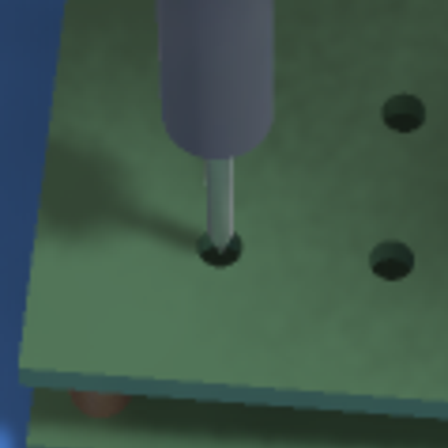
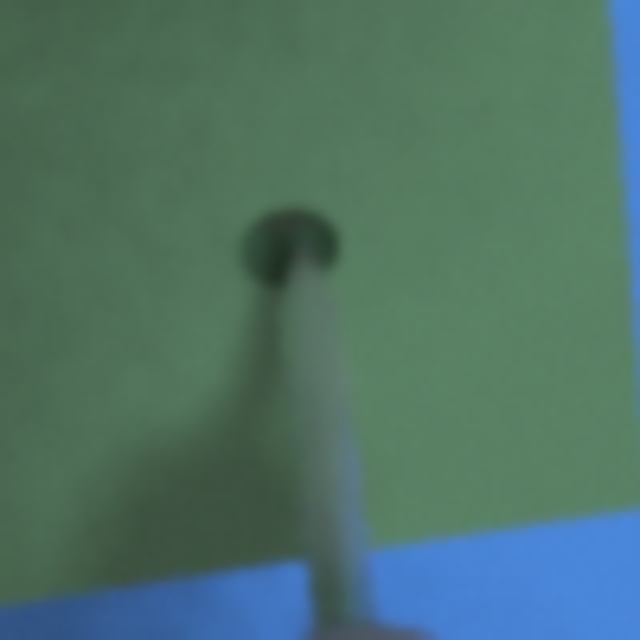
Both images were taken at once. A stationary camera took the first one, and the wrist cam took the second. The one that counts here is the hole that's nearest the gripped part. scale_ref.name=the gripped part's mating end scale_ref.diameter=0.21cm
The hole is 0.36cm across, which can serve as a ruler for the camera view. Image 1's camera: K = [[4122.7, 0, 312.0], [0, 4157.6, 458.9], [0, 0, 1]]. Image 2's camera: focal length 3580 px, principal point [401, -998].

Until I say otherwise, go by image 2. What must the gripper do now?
It's lined up and straight, so slide it straight in.
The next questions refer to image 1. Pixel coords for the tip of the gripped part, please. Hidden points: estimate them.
[221, 251]
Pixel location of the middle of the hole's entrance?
[219, 247]
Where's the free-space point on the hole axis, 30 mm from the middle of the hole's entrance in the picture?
[217, 37]
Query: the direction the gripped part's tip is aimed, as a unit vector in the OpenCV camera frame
[-0.01, 0.46, 0.89]
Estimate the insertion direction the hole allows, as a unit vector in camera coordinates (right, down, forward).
[-0.01, 0.46, 0.89]
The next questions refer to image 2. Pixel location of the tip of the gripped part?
[301, 246]
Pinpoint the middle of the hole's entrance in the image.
[289, 248]
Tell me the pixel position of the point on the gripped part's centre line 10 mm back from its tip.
[326, 462]
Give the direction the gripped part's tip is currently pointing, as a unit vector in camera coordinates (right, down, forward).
[-0.11, -0.39, 0.91]
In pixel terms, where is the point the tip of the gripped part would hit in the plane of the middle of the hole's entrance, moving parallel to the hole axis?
[301, 243]
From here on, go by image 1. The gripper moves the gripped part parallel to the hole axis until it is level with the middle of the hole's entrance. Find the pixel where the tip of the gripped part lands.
[221, 252]
